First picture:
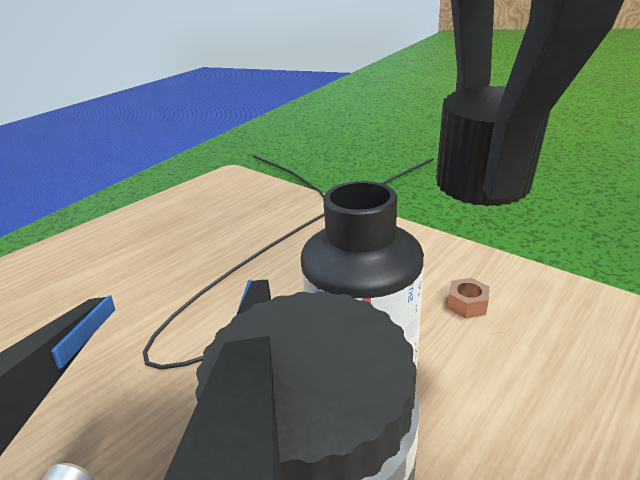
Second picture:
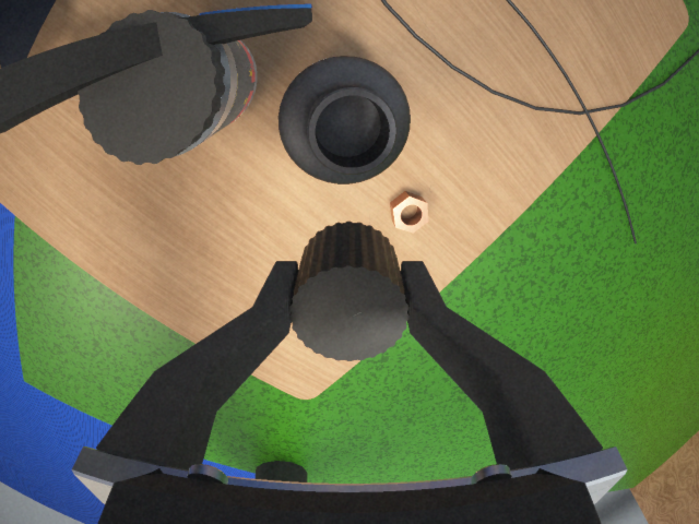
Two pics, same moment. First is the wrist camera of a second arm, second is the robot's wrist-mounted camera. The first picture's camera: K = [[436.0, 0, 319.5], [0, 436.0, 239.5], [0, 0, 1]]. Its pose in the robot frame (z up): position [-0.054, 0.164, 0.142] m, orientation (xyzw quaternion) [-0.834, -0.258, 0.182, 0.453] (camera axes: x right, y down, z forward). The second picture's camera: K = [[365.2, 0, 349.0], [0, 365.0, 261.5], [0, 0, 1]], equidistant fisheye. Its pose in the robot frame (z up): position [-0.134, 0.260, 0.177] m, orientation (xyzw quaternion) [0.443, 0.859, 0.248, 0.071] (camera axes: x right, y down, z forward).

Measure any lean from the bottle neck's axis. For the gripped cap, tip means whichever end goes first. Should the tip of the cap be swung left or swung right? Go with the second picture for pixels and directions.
It should be swung left.
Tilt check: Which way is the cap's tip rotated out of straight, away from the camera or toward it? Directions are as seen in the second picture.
The tip is rotated 2° away from the camera.
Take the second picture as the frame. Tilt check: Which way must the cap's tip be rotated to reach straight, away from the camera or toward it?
The tip must be rotated 2° toward the camera.
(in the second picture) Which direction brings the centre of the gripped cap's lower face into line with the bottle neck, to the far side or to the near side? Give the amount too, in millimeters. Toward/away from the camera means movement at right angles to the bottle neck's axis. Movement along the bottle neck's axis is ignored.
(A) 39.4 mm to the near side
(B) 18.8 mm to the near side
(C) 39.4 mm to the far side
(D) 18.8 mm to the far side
A
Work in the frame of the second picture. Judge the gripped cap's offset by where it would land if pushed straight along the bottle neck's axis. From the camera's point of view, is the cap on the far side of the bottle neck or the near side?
The far side
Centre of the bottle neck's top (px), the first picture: (359, 195)
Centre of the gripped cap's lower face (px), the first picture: (482, 181)
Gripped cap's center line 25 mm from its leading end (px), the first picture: (494, 109)
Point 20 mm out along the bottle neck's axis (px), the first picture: (358, 139)
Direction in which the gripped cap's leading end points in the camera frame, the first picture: [0.08, 0.79, 0.60]
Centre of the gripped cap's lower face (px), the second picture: (349, 265)
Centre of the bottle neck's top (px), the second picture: (352, 132)
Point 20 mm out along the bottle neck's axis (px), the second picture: (362, 145)
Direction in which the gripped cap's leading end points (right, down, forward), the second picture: [0.00, -0.48, 0.88]
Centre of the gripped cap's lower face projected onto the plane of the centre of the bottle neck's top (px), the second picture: (348, 261)
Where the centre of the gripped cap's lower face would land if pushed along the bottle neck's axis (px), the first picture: (481, 189)
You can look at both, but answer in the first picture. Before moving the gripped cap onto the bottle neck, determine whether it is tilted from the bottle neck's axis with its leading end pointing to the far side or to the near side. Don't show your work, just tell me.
Far side
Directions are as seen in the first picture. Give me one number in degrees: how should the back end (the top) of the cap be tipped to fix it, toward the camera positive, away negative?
-6°
